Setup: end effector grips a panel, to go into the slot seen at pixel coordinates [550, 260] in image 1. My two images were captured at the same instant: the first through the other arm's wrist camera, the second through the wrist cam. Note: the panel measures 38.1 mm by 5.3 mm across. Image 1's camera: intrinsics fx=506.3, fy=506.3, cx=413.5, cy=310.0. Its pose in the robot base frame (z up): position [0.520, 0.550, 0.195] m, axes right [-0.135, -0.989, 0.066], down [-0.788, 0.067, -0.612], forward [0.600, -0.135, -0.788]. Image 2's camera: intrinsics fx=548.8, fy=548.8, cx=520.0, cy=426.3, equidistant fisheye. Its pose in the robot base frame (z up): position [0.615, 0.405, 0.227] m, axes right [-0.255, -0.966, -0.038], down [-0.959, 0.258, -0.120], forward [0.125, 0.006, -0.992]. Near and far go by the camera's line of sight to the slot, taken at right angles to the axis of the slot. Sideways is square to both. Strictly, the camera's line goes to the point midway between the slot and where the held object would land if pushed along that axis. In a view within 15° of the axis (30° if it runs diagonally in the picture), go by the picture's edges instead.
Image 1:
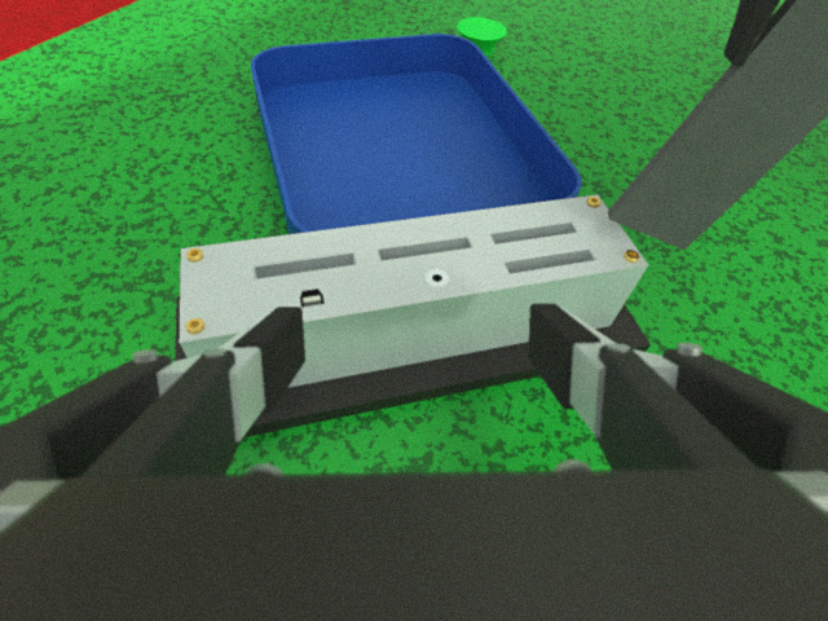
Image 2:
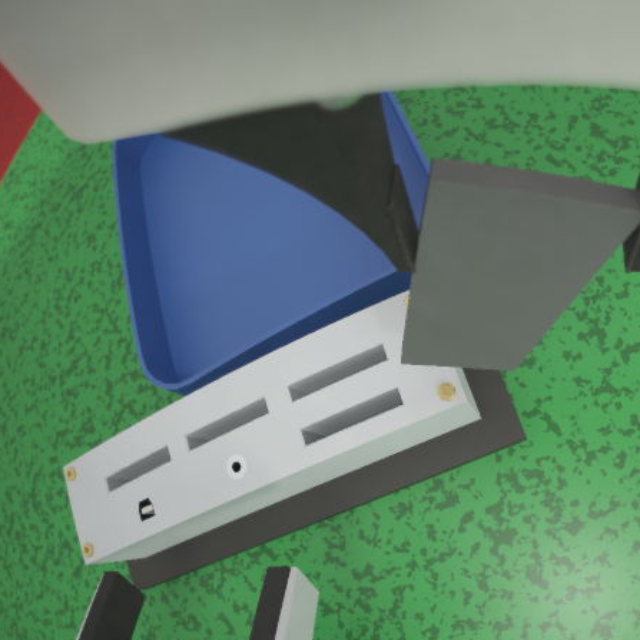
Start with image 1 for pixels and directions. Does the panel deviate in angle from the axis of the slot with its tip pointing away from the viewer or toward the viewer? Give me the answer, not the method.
Toward
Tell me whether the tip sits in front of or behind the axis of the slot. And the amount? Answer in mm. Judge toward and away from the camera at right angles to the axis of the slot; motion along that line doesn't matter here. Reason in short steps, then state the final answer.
Image 1: tip at (645, 231), slot at (550, 260)
Image 2: tip at (458, 360), slot at (349, 416)
Let g be the gap along the axis, d the offset away from image 1's camera, and s the offset to the right in image 1
s ≈ 29.8 mm
In image 1 it looks 25.1 mm out along the axis: 0.73 g + 0.68 d - 0.06 s = 25.1
In image 2 it looks -30.8 mm across the axis (down is positive): -1.0 d + 0.03 s = -30.8
Solving: g = 7.3 mm, d = 31.7 mm
Final answer: Behind, 31.7 mm
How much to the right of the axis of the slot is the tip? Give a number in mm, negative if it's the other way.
+29.8
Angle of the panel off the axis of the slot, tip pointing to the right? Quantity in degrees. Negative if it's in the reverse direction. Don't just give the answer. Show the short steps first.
Tip at (645, 231)
50 mm back along its center line: (741, 131)
If it were straight, that would be at (706, 126)
The difference has a component of 35.3 px to the right
At about 3.04 px/mm, that's 35.3 / 3.04 = 11.6 mm
Its tail end leans asin(11.6 / 50) = 13° that way, so its tip points to the left
Final answer: -13
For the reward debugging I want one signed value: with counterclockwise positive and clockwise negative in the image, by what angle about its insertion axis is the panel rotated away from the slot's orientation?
-22°
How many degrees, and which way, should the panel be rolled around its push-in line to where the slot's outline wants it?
22° counterclockwise.
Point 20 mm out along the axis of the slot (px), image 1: (564, 224)
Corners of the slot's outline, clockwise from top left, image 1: (504, 261), (588, 248), (595, 259), (509, 272)
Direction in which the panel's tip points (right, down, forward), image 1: [-0.35, 0.60, 0.71]
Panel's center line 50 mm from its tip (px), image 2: (487, 298)
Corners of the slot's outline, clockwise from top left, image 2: (299, 429), (396, 387), (403, 404), (305, 445)
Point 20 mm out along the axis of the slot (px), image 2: (328, 408)
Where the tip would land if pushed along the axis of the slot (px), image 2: (461, 365)
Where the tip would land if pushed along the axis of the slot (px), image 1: (638, 243)
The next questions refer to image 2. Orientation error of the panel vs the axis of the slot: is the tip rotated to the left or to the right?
Left
